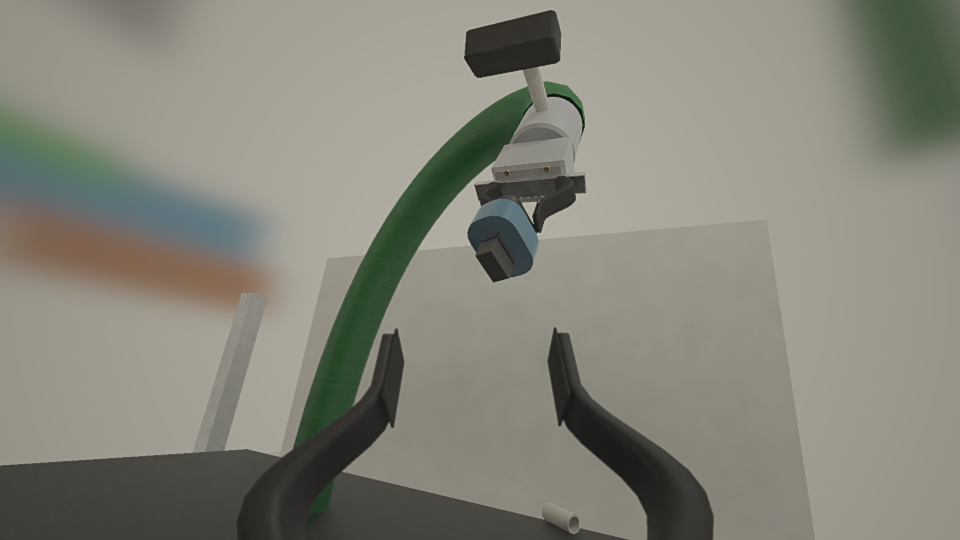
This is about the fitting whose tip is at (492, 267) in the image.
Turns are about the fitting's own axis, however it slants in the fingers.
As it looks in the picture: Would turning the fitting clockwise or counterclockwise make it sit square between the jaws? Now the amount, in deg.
17.7 degrees clockwise
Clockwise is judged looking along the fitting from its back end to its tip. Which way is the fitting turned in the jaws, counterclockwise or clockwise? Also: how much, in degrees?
17.7 degrees clockwise
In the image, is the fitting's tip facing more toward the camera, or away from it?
Toward
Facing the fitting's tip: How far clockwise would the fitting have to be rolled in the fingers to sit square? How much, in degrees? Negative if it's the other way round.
17.7
